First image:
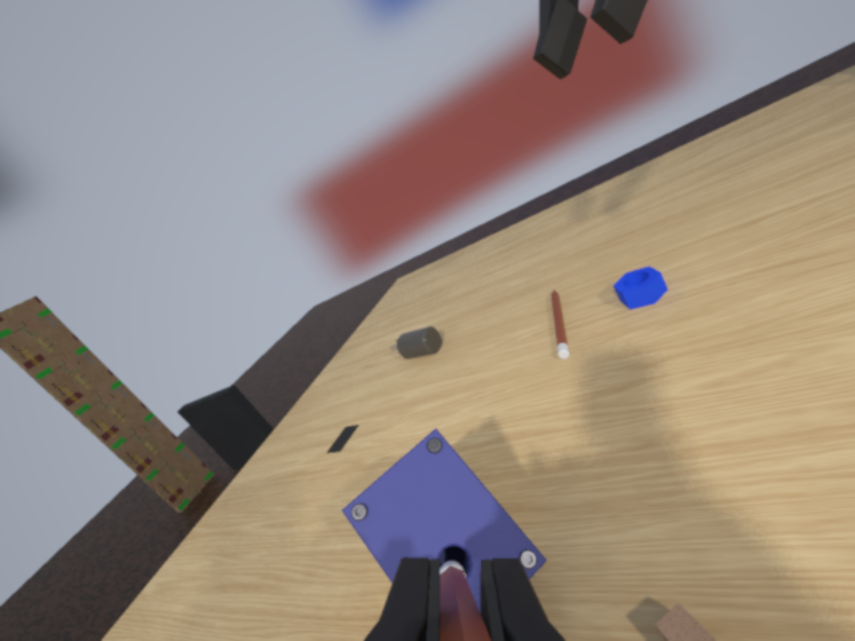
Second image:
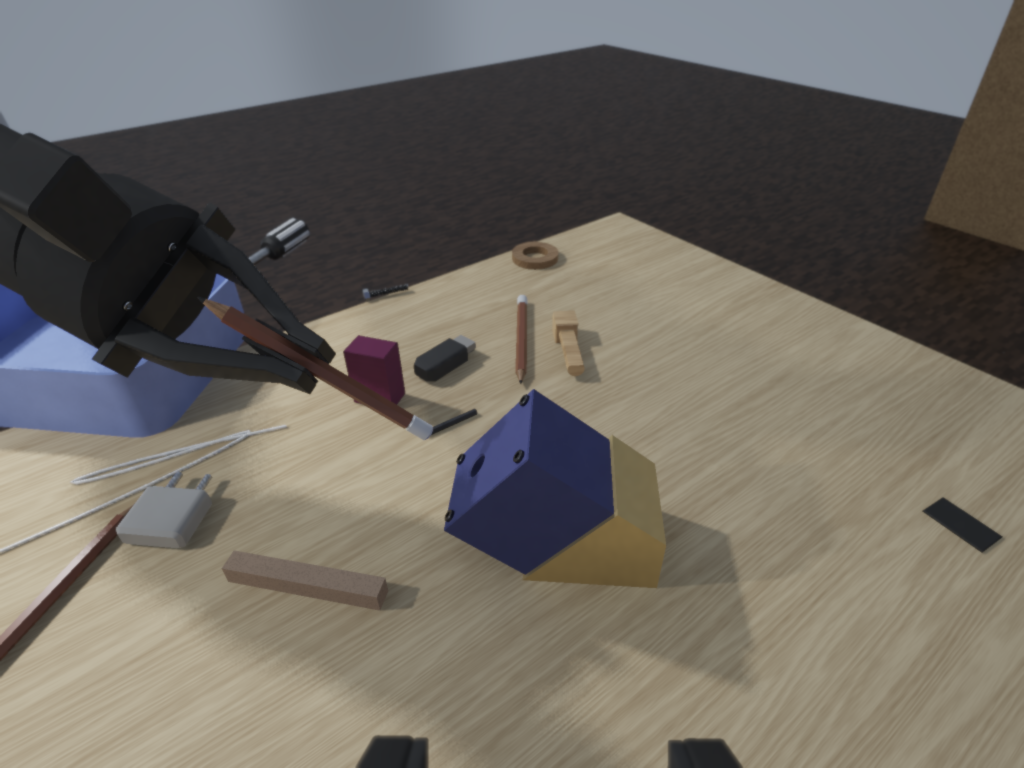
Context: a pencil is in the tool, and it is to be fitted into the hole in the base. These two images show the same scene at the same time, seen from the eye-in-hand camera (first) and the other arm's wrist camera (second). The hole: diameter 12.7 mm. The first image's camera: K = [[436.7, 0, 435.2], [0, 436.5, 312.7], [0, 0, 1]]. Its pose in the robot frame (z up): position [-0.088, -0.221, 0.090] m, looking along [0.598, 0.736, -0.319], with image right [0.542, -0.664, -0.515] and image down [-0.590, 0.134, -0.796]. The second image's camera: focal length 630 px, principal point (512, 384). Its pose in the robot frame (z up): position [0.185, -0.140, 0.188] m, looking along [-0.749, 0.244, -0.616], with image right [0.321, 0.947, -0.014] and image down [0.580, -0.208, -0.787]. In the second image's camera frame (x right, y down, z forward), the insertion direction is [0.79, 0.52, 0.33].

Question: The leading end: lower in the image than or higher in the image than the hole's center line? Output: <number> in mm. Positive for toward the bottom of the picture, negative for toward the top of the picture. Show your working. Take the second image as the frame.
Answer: Leading end at (429, 434), hole at (476, 465)
Gap along the axis ≈ 30.3 mm
Pushed straight in, it lands at (477, 462)
Its miss has a component of 3.0 px toward the top of the picture
Scale that way ≈ 1.95 px/mm
Offset = 3.0 / 1.95 = 1.5 mm
Final answer: -1.5
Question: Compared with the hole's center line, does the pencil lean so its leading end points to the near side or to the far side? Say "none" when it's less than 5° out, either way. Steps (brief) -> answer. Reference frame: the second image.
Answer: If it were straight, the pencil would be seen about 75° from end-on
It's seen about 75° from end-on
Its rear end leans 75 - 75 = 0°
Final answer: none
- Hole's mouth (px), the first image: (454, 564)
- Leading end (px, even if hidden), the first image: (451, 575)
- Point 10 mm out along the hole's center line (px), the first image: (454, 567)
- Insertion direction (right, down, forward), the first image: [0.01, 0.41, 0.91]
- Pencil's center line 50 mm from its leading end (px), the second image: (342, 382)
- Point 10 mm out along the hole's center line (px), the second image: (460, 456)
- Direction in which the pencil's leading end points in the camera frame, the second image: [0.79, 0.52, 0.33]
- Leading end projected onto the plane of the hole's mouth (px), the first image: (450, 565)
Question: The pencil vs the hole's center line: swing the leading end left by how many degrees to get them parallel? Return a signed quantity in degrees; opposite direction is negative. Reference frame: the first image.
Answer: 0
